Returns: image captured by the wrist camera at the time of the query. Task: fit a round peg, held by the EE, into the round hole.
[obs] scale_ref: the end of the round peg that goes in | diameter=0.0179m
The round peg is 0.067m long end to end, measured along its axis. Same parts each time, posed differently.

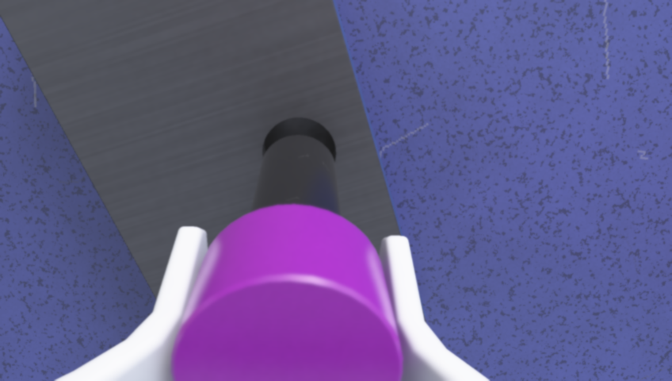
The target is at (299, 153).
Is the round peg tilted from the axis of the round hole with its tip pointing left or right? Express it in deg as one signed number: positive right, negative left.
0

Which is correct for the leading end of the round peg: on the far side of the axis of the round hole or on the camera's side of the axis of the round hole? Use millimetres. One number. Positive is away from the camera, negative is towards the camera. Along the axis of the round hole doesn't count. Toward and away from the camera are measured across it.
2

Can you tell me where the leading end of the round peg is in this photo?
(298, 170)

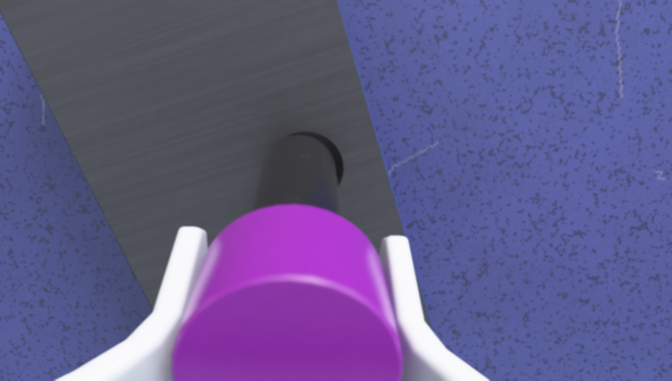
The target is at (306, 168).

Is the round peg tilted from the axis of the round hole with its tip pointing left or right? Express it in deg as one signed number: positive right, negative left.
-2

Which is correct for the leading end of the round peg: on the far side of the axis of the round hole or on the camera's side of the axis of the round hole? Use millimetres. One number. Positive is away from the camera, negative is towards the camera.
0

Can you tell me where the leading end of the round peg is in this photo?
(298, 170)

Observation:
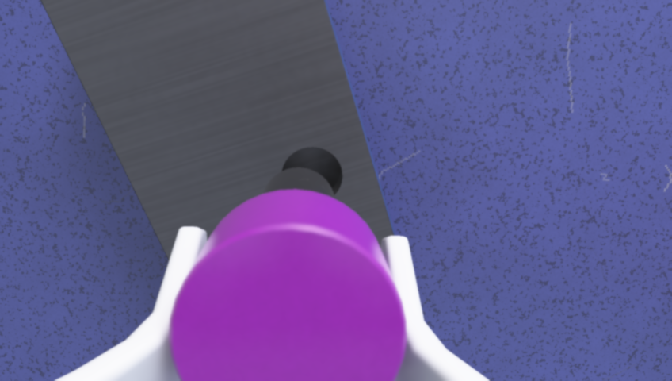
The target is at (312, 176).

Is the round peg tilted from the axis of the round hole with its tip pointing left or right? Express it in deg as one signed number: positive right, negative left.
0

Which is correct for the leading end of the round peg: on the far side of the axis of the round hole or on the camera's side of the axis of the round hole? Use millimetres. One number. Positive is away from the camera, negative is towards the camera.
-4

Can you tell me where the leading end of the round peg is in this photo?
(298, 203)

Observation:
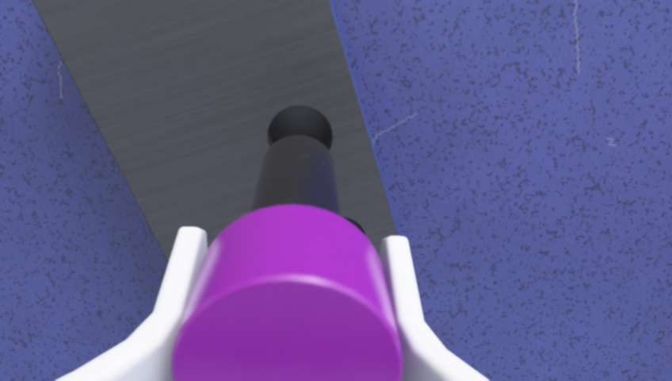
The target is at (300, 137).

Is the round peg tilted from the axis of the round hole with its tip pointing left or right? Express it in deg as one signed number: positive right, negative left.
0

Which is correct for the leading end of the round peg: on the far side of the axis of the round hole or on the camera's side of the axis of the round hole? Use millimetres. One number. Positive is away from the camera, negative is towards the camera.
0

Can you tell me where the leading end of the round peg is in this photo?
(298, 170)

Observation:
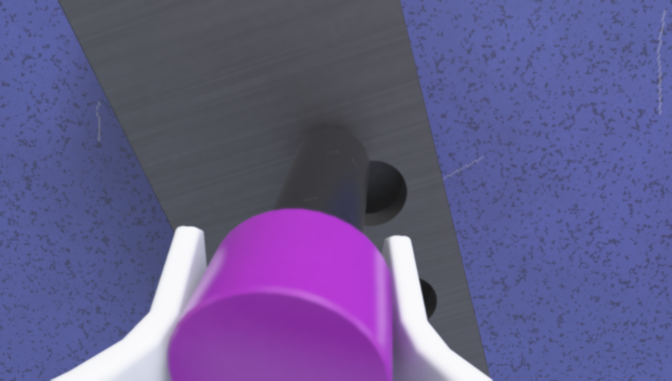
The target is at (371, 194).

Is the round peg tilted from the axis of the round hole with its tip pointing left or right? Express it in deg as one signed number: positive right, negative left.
8

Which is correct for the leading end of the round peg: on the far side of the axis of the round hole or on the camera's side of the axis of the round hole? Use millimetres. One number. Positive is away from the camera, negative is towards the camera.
-13

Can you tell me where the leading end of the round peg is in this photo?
(332, 163)

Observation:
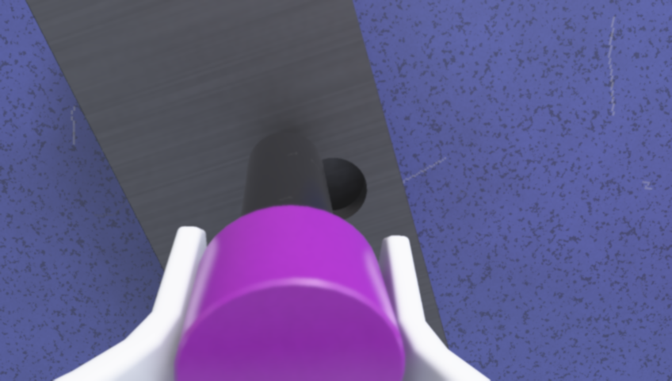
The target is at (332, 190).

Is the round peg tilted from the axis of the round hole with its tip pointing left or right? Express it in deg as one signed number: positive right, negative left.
-2

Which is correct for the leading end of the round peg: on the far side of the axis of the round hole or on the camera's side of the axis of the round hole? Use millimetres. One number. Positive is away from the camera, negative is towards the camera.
-11

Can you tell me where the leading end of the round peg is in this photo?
(285, 167)

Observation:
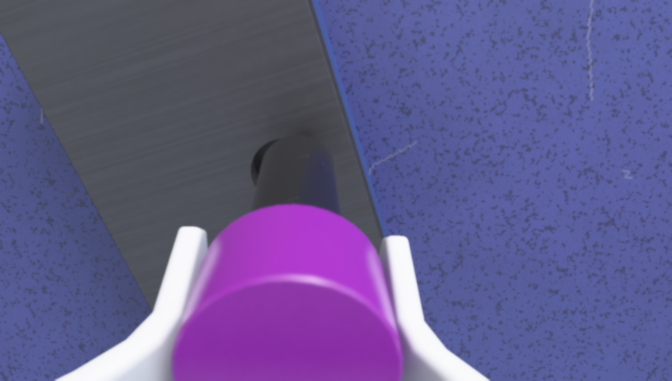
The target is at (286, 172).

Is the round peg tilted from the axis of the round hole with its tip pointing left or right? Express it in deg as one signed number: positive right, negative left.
-2

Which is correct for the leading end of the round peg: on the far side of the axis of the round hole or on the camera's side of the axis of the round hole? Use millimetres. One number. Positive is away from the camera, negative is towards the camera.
-5

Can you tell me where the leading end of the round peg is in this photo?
(298, 170)

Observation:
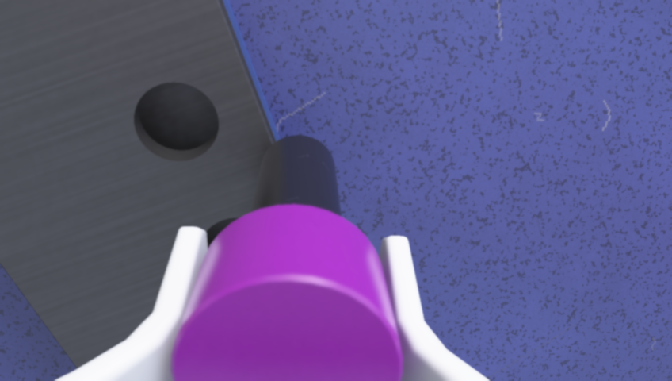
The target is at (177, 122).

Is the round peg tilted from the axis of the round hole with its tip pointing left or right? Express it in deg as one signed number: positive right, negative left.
8

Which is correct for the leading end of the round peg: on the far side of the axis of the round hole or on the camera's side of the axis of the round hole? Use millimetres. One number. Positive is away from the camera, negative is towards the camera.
12

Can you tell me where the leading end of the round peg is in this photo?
(298, 170)
